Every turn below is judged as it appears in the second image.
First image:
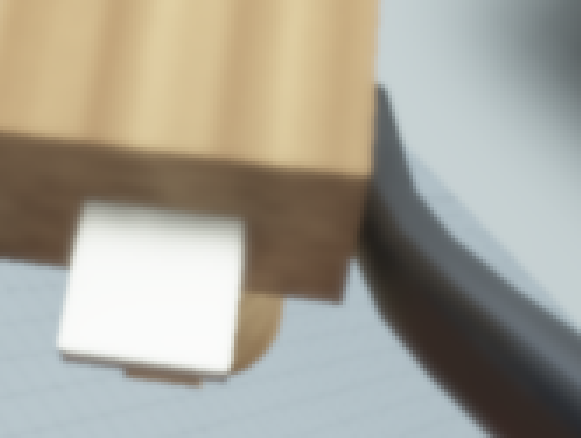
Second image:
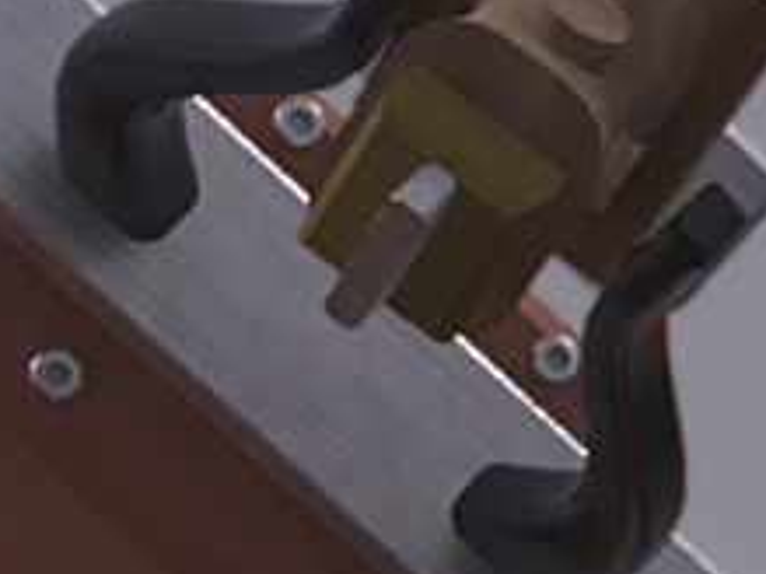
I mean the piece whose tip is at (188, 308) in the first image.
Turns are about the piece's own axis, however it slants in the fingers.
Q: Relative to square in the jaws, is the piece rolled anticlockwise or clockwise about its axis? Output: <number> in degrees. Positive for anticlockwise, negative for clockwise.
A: 7.6
